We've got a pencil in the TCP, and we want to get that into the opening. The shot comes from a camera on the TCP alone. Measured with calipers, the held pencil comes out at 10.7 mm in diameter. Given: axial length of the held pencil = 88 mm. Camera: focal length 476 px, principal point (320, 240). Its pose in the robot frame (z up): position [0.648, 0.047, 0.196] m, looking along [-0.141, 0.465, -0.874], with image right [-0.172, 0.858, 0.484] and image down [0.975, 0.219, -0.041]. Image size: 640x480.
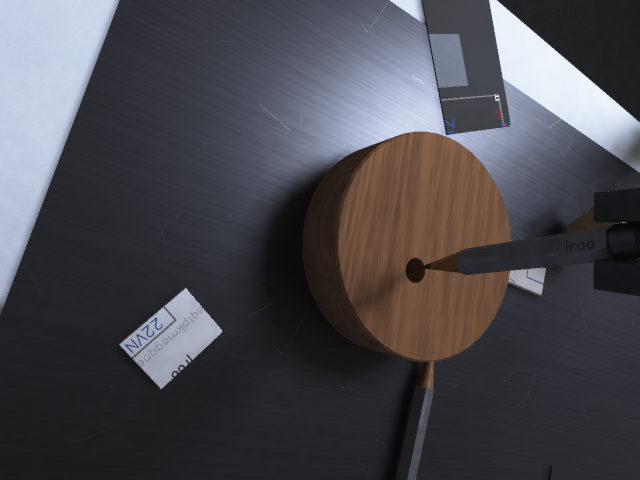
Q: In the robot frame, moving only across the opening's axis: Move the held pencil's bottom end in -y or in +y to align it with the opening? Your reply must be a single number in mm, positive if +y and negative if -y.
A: 1

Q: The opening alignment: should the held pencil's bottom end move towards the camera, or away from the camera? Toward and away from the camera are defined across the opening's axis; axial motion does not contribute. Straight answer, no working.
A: away

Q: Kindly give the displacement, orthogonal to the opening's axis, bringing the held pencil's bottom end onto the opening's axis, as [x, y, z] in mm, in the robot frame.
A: [1.3, 1.3, 0.0]

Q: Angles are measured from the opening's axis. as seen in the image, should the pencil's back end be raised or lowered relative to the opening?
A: it should be lowered.

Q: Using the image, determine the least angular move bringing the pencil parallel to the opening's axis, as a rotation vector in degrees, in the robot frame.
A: [2, 6, 0]

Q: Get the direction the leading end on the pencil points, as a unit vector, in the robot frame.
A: [0.11, -0.04, -0.99]

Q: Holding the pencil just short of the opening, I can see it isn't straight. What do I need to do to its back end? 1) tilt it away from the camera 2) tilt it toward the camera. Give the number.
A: 2

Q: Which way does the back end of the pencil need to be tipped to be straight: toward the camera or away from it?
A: The back end needs to be tipped toward the camera.

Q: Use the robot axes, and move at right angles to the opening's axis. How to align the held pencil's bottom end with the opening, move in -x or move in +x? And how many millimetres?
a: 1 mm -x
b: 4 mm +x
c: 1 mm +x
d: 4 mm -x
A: c
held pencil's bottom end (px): (423, 267)
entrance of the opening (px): (415, 270)
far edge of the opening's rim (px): (425, 270)
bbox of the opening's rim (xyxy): [405, 258, 425, 283]
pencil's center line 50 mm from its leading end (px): (526, 253)
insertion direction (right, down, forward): [-0.48, 0.04, 0.87]
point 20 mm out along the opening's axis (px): (447, 271)
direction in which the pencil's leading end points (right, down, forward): [-0.53, 0.14, 0.83]
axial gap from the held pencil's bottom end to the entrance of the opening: 6 mm
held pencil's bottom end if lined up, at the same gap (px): (425, 270)
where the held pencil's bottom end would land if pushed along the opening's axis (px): (413, 267)
